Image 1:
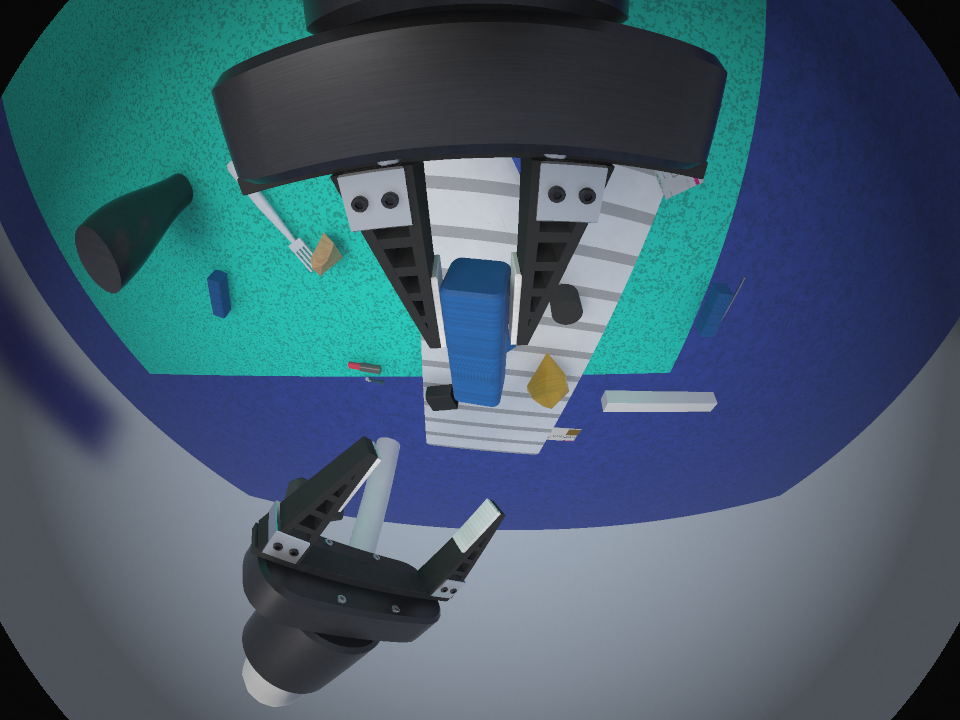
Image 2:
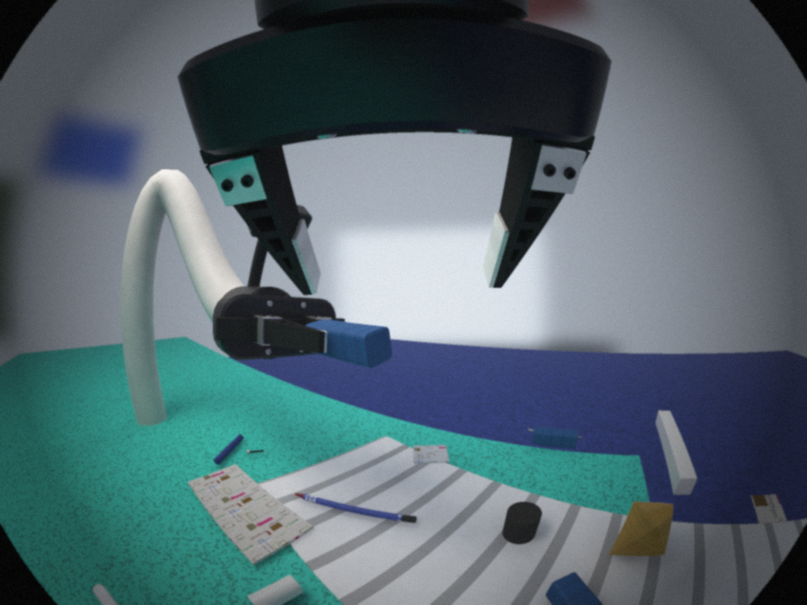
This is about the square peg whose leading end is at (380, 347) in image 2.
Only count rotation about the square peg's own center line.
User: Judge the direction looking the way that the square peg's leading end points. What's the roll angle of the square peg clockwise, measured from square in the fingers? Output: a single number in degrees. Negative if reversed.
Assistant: 13
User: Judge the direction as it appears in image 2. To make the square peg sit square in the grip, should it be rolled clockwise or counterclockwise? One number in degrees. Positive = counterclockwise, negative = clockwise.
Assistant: -13
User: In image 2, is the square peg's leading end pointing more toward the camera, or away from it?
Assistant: toward
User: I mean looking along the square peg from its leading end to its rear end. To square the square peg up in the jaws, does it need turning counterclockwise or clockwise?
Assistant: clockwise
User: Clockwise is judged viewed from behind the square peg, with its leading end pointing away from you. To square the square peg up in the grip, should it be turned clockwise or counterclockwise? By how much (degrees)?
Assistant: counterclockwise, 13°
